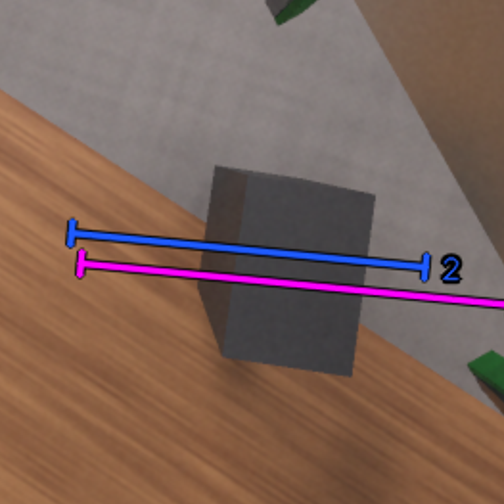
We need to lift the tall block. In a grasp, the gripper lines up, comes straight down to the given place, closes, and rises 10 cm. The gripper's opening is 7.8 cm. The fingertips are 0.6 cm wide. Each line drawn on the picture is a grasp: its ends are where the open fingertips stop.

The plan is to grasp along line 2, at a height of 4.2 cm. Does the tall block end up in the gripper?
Yes
